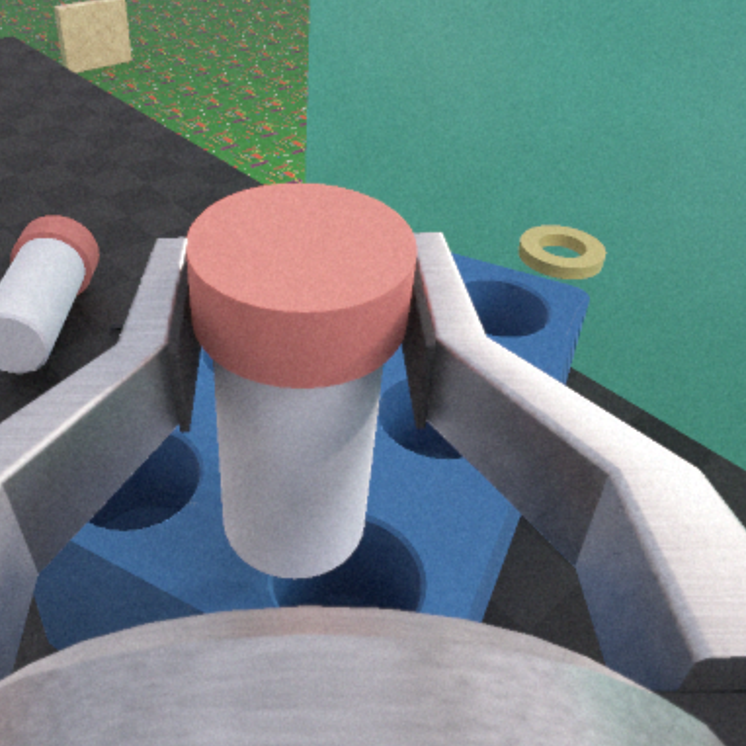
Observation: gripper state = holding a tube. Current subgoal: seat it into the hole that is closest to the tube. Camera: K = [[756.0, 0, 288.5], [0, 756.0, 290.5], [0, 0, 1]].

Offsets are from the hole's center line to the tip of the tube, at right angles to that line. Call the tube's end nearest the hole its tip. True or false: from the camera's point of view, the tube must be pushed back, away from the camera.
False
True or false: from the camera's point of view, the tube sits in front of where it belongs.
False
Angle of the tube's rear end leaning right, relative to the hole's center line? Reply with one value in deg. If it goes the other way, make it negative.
0
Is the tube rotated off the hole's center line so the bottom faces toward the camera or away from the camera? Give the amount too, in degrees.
3° away
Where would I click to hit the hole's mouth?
[346, 574]
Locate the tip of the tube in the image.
[293, 517]
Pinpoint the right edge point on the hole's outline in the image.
[421, 580]
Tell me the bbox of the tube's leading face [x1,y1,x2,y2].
[230, 468, 356, 574]
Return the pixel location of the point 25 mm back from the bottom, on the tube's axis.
[295, 434]
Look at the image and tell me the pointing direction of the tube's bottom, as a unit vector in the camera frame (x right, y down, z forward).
[-0.01, 0.79, 0.61]
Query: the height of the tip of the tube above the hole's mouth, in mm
11.3
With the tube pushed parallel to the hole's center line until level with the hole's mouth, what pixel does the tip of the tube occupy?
[292, 552]
